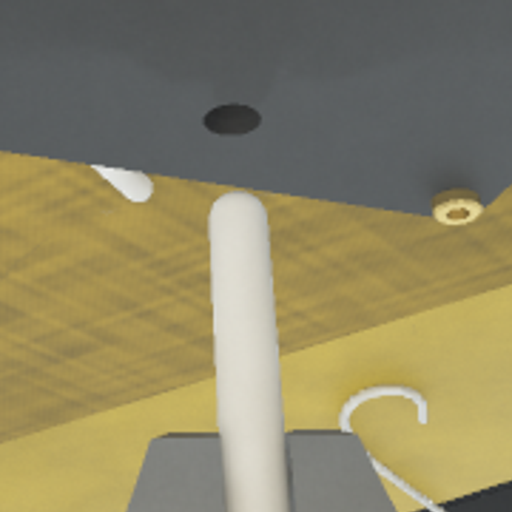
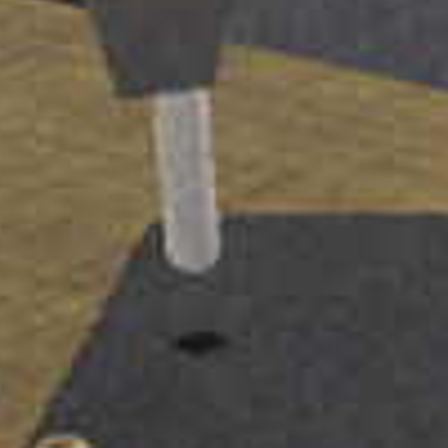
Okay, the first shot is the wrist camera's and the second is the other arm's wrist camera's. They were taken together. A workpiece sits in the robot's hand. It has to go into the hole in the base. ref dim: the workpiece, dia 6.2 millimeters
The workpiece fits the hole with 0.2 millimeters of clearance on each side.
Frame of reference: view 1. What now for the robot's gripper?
It's lined up and straight, so slide it straight in.
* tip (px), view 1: (236, 194)
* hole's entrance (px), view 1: (232, 120)
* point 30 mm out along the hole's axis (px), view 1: (248, 394)
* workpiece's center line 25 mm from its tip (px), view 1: (252, 442)
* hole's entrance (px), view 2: (200, 342)
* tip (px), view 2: (194, 270)
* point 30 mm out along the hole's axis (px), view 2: (182, 103)
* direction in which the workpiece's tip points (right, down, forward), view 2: [0.06, 0.89, 0.45]
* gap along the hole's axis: 9.2 mm
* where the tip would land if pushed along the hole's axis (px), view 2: (200, 342)
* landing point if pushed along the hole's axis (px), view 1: (232, 120)
